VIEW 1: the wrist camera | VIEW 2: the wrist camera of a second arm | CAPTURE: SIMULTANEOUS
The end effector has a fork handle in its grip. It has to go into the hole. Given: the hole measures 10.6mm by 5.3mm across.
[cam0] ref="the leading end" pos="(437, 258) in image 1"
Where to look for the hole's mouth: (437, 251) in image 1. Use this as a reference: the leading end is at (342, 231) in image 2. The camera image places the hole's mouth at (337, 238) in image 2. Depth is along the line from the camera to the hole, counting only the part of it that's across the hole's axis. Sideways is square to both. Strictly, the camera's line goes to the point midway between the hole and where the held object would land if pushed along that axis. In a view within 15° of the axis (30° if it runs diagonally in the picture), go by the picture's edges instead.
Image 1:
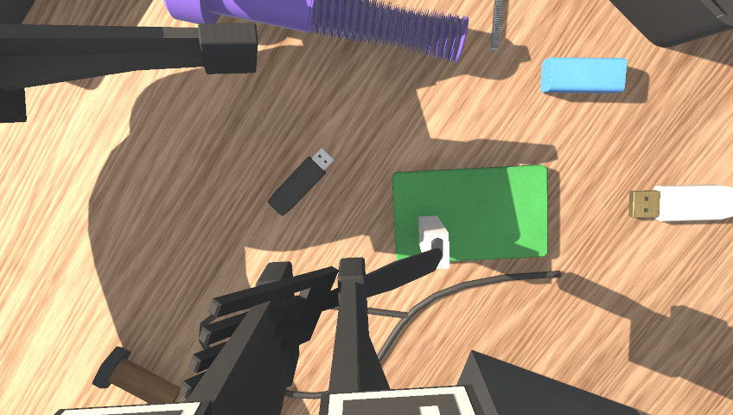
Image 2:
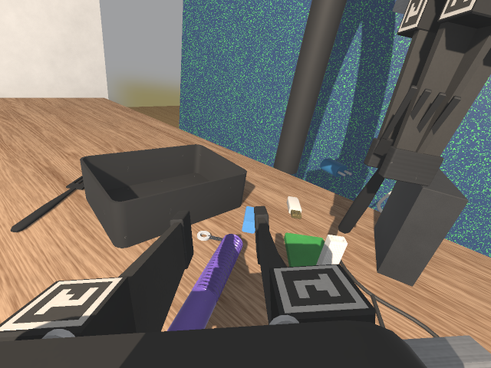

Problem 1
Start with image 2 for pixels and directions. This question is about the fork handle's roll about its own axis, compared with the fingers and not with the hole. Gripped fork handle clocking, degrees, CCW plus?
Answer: -28°
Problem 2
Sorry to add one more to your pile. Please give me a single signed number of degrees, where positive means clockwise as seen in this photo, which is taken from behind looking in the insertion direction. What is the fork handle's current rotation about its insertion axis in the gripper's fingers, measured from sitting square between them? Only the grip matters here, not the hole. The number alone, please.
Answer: 28
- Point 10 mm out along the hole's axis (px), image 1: (440, 257)
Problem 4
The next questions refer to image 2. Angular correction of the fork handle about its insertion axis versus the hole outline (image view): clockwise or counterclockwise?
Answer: counterclockwise
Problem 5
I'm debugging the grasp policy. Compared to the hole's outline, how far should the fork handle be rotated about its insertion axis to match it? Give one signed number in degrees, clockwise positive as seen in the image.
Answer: -26°
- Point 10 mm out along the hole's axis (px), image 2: (341, 229)
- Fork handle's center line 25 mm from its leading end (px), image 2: (353, 214)
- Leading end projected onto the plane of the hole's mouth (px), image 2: (338, 240)
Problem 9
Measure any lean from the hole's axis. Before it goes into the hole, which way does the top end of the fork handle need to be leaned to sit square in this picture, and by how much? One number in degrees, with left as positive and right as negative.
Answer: 6°
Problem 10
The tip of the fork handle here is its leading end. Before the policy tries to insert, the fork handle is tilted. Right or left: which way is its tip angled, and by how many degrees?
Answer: Left, 6 degrees
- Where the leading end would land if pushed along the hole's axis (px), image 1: (434, 253)
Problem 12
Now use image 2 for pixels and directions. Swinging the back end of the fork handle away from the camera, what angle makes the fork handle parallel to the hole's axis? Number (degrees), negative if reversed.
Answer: +25
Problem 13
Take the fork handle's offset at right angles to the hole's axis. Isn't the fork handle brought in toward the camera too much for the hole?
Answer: Yes
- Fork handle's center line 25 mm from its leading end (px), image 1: (412, 268)
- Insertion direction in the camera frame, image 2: [-0.15, 0.89, 0.44]
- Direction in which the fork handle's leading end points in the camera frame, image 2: [-0.01, 0.63, 0.77]
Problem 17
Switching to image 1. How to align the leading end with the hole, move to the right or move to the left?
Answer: Right
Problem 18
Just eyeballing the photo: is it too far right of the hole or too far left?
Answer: It's too far left.
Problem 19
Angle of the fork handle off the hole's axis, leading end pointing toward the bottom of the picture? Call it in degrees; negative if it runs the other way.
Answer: +6
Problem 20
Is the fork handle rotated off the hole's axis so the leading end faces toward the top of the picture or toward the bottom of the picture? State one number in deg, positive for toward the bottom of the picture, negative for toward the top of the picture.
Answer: +6
